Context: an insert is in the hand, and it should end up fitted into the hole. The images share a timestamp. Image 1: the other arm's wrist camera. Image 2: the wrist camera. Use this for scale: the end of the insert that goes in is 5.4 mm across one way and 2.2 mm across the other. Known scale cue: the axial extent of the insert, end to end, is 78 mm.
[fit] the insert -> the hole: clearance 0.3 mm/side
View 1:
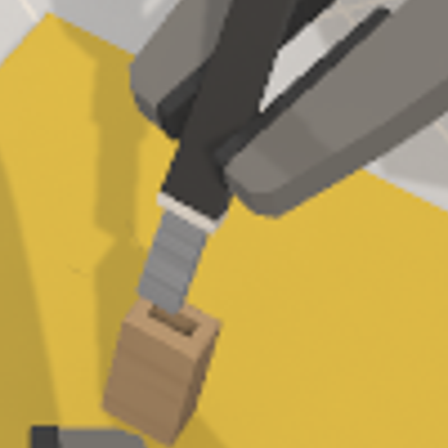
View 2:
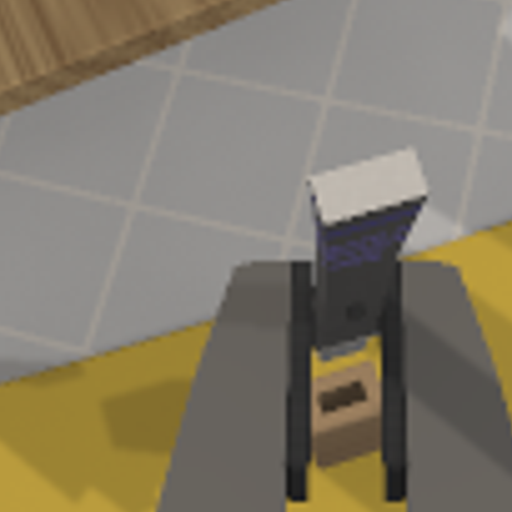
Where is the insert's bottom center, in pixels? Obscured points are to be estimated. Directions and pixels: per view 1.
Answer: [159, 300]

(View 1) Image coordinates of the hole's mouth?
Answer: [173, 318]

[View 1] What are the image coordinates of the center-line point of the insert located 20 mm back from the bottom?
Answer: [203, 173]

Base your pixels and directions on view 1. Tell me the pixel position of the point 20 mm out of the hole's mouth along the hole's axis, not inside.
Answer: [203, 213]

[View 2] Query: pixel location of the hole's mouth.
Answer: [342, 396]

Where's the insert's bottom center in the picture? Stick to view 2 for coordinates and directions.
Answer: [339, 348]

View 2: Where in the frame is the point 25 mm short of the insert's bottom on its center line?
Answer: [345, 314]

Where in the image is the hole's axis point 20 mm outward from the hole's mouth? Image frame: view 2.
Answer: [337, 347]

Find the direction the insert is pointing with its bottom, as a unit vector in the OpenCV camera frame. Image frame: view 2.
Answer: [-0.03, 0.41, 0.91]

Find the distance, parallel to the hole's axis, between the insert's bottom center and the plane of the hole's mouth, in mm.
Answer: 7.0 mm

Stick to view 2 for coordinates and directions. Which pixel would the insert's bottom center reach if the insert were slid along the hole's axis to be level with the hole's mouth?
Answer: [340, 365]

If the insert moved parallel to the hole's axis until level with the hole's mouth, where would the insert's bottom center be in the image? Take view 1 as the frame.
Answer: [149, 335]

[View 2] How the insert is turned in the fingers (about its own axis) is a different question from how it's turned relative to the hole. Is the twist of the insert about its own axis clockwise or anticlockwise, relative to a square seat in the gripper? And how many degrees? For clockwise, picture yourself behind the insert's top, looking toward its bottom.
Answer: Hard to tell from this view: somewhere between 0° and 29° anticlockwise. A closer look or another angle would help.

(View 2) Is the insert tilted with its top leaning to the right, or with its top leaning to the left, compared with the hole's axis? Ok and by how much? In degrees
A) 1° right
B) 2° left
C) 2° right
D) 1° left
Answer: C

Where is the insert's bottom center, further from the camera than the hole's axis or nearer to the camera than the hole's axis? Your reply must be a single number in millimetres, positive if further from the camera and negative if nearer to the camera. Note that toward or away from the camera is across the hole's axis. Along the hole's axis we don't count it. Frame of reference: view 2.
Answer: 4.2

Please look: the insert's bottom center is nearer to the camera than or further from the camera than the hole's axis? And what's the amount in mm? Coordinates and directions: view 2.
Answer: further, 4.2 mm

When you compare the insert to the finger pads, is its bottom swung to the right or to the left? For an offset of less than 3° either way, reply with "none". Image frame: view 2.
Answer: none

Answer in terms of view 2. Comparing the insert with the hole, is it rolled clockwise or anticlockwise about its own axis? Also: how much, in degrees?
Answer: Can't tell exactly from this view: probably between 8° clockwise and 21° anticlockwise. I'd look again from closer, or from another side.

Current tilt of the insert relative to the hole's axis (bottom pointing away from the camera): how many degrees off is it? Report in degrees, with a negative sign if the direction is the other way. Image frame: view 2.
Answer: 10

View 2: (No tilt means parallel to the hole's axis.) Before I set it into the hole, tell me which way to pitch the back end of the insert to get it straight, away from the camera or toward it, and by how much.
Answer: Away from the camera by 10°
